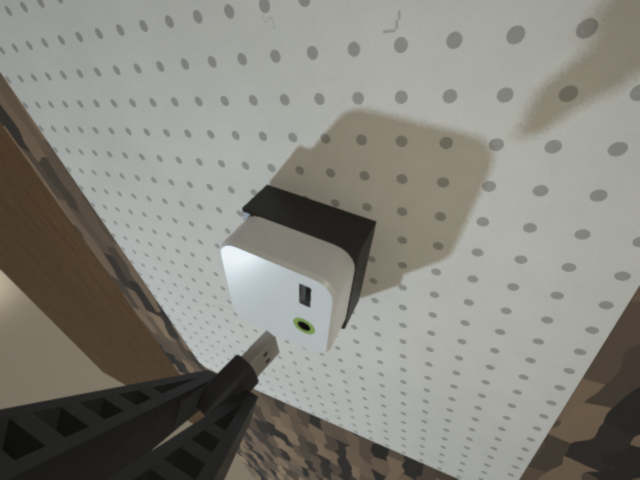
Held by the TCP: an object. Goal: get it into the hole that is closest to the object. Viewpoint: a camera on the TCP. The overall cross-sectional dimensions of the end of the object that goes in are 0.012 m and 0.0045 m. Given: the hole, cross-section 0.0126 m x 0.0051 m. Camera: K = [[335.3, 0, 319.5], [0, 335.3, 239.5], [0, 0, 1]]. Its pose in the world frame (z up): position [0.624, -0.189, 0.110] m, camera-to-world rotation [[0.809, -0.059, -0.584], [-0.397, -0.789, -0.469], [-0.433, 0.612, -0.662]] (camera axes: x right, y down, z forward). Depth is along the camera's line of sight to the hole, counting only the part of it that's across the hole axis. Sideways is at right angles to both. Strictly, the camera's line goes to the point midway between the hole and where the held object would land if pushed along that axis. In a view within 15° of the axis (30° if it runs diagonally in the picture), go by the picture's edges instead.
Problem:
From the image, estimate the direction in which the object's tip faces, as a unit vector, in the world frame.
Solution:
[0.24, -0.03, -0.97]
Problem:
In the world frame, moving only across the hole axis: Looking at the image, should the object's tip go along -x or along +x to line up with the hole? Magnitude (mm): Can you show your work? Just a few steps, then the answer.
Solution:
Move right ≈ 0.7 mm, along [0.68, -0.74, 0.00]
Move to the far side ≈ -3.2 mm, along [-0.74, -0.68, 0.00]
x: 0.7 × 0.68 + -3.2 × -0.74 = 2.8 mm
Answer: 2.8 mm +x
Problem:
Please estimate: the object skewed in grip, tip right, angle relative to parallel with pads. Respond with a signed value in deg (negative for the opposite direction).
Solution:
+13
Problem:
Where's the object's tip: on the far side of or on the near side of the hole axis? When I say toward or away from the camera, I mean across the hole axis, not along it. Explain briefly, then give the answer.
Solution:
Tip at (273, 341), hole at (304, 295)
Gap along the axis ≈ 20.6 mm
Pushed straight in, it lands at (301, 298)
Its miss has a component of 4.4 px to the far side
Scale that way ≈ 1.38 px/mm
Offset = 4.4 / 1.38 = 3.2 mm
Answer: far side
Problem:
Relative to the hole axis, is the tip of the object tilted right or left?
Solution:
right
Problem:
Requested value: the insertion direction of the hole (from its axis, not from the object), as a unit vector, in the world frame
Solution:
[0.00, 0.00, -1.00]
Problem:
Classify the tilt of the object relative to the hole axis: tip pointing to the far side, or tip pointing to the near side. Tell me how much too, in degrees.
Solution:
9° to the near side
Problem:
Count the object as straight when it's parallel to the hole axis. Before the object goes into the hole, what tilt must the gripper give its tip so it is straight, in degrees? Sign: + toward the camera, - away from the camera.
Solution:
-9°
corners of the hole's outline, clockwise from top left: (299, 283), (311, 288), (310, 308), (298, 303)
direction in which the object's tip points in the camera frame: [0.63, -0.59, 0.51]
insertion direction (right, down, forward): [0.43, -0.61, 0.66]
